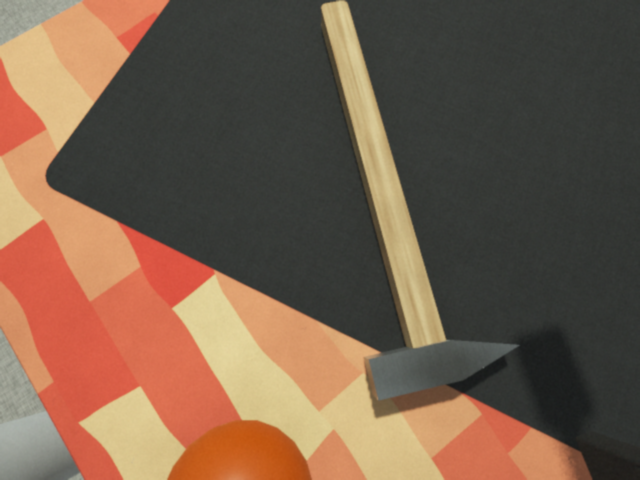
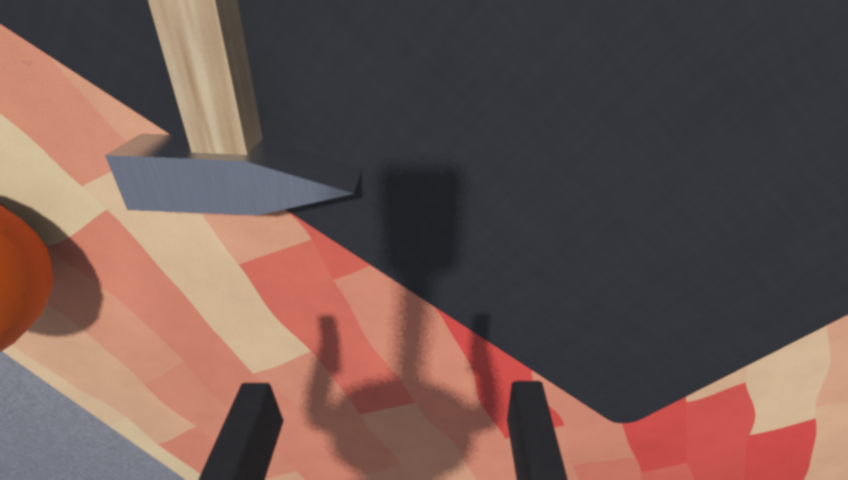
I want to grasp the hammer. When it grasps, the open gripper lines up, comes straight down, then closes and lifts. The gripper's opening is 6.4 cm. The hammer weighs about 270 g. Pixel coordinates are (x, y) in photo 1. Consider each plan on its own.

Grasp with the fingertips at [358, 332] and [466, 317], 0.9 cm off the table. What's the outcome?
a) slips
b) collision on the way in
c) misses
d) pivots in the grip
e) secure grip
e

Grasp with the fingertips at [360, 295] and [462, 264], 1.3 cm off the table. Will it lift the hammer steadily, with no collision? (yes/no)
yes

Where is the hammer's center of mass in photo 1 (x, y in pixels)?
[417, 326]
